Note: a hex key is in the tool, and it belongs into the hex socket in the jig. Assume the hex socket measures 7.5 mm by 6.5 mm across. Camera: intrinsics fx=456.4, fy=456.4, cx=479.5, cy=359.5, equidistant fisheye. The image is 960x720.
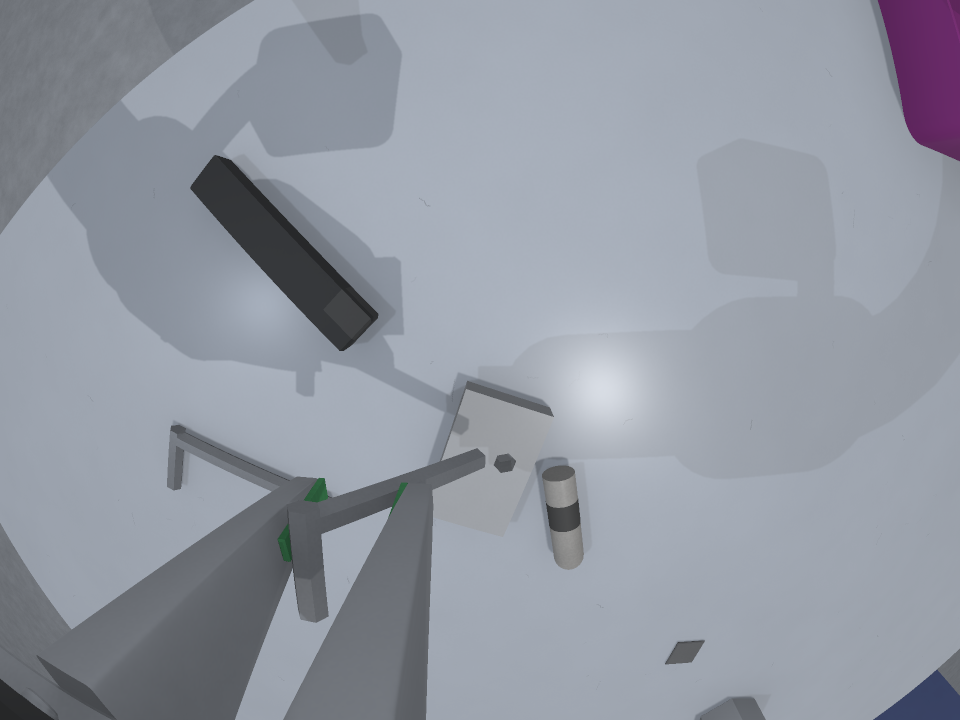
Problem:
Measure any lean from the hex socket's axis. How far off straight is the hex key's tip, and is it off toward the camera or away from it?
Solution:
12°, away from the camera
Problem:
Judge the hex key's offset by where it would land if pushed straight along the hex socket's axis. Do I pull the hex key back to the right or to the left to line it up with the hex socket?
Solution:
right
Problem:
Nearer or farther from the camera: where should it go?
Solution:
farther
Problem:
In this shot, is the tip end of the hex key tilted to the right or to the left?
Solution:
It's tilted to the right.
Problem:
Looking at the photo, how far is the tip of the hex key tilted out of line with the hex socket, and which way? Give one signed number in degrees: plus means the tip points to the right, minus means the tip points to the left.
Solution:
31°
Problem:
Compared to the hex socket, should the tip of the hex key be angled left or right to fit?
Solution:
Left.
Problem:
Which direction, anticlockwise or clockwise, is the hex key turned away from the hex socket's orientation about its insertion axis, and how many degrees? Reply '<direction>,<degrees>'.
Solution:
anticlockwise,18
